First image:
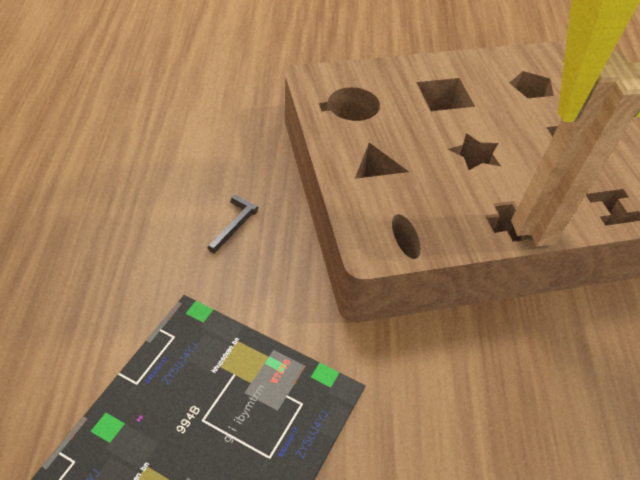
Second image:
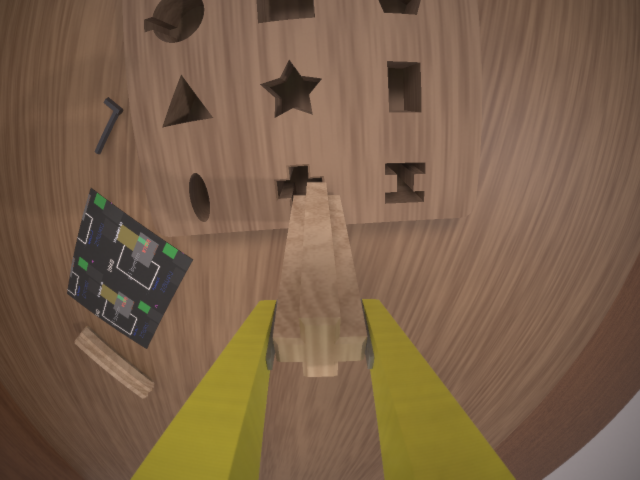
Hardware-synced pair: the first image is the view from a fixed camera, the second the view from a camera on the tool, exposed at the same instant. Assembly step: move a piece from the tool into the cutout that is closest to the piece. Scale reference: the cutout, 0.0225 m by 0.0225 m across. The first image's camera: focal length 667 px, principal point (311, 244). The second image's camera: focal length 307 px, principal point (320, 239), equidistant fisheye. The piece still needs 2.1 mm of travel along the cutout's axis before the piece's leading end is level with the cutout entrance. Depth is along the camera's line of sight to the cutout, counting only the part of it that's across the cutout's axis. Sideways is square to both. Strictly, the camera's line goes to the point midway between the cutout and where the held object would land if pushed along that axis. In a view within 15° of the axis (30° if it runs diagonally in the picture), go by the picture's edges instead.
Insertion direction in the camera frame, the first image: [-0.04, 0.63, 0.77]
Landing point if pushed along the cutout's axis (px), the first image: (534, 230)
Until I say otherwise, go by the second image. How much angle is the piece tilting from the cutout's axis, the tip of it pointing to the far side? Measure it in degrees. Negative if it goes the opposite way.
-4
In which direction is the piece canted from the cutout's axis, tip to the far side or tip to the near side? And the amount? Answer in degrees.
Near side, 4°
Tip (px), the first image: (536, 227)
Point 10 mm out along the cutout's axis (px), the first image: (519, 206)
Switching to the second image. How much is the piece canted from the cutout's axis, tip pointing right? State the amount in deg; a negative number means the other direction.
-1
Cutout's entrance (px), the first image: (513, 221)
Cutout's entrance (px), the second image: (299, 188)
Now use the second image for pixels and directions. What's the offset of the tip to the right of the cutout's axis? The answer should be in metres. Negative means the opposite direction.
+0.0088
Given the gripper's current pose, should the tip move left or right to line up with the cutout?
Left
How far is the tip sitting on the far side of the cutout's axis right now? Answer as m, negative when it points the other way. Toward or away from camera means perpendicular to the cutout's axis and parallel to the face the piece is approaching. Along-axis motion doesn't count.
+0.0060
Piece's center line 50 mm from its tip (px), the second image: (318, 258)
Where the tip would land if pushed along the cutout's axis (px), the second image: (316, 201)
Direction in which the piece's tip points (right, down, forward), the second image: [-0.02, -0.49, 0.87]
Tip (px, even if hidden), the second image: (316, 203)
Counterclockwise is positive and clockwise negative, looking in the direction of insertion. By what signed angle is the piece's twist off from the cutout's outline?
-3°
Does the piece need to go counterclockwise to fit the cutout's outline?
Yes
